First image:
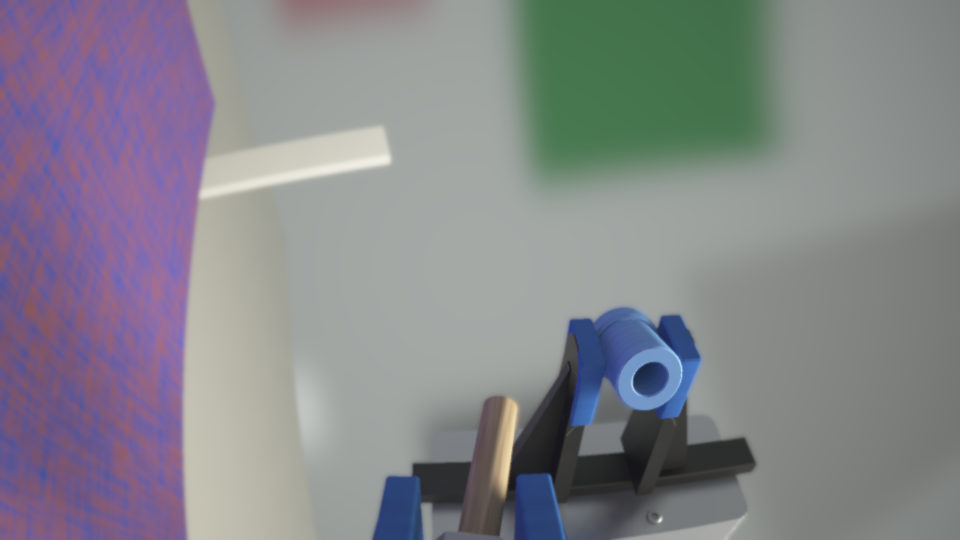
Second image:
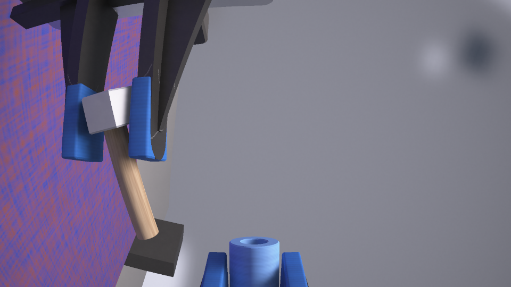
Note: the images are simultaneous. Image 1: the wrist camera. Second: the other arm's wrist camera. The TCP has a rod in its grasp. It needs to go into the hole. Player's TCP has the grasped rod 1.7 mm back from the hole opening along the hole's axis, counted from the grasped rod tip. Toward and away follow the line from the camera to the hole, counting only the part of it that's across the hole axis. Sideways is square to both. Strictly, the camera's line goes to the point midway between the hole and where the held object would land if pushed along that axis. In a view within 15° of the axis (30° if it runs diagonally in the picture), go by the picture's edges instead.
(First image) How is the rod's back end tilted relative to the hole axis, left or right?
left
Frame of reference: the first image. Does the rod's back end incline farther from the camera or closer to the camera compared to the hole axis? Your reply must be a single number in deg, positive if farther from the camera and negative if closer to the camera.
12
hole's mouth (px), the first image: (650, 379)
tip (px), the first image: (500, 407)
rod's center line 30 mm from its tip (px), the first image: (479, 528)
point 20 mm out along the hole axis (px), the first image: (684, 424)
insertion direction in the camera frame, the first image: [-0.05, -0.25, 0.97]
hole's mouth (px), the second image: (254, 241)
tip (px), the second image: (147, 234)
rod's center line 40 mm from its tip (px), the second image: (111, 111)
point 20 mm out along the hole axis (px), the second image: (254, 179)
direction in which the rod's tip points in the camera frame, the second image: [0.20, 0.96, 0.19]
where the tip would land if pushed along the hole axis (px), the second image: (148, 239)
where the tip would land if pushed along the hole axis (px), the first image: (499, 403)
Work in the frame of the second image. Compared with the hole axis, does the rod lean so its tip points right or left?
right
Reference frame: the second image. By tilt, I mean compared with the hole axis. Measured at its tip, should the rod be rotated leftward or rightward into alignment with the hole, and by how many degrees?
Leftward, 15°
